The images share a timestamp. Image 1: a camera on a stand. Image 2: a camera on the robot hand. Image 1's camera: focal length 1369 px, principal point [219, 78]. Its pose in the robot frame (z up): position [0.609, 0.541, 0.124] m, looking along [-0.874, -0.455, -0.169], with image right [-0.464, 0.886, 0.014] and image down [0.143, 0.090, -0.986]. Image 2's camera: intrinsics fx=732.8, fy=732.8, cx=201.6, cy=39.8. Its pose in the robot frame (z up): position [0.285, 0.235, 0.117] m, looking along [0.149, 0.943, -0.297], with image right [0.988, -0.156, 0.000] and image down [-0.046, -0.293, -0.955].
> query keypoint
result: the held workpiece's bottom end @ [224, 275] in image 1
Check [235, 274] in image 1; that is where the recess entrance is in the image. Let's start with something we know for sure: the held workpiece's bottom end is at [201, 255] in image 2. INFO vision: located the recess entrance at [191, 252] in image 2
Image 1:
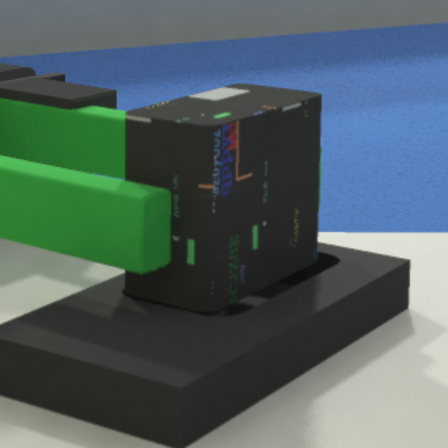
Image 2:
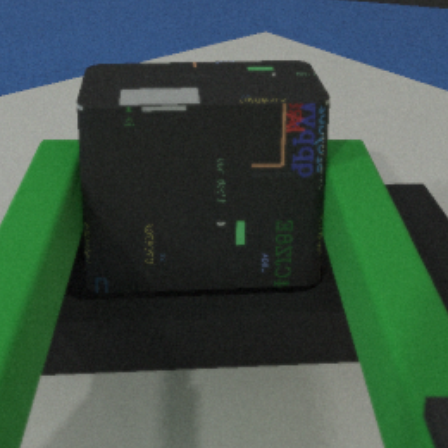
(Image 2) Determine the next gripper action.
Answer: Shift the held workpiece 2.5 mm to the left. Then push it straight in.
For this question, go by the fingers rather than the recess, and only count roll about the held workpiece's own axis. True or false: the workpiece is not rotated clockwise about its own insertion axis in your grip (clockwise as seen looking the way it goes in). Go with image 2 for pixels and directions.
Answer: True
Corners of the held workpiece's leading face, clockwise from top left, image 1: [118, 293], [236, 242], [322, 259], [211, 315]
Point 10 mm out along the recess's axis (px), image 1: [235, 237]
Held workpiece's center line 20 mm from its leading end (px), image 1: [225, 199]
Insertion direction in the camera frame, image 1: [-0.01, 0.99, 0.17]
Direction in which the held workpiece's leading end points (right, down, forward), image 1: [-0.01, 0.99, 0.17]
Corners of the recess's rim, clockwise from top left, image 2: [73, 219], [300, 212], [329, 291], [57, 301]
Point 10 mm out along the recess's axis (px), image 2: [191, 216]
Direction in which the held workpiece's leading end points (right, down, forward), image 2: [0.00, 0.96, 0.30]
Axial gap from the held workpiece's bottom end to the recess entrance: 0.1 mm
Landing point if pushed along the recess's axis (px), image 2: [201, 255]
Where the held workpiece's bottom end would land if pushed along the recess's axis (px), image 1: [224, 276]
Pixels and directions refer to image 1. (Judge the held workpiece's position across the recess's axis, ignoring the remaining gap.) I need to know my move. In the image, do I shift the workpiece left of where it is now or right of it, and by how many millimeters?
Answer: Right of it, 2.7 mm
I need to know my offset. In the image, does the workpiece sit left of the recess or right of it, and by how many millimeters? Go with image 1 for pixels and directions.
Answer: Left of it, 2.7 mm
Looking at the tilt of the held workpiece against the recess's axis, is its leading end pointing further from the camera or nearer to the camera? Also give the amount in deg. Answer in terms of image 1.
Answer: 0°
